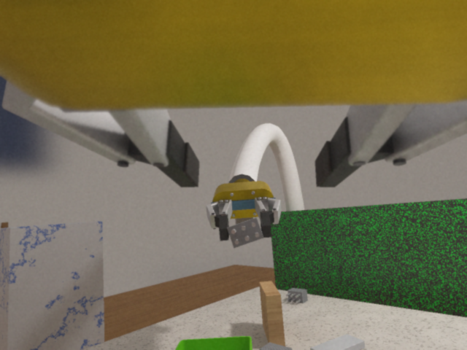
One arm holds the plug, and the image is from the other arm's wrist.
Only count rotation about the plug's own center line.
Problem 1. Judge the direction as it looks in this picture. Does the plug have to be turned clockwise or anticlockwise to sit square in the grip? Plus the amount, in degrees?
Clockwise, 15°
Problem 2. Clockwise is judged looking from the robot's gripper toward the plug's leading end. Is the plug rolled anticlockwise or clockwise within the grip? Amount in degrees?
Clockwise, 15°
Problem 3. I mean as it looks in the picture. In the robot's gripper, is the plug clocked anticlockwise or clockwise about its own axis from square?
Anticlockwise
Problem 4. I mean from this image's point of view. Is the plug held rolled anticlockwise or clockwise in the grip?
Anticlockwise
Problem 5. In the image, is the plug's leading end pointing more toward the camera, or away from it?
Toward
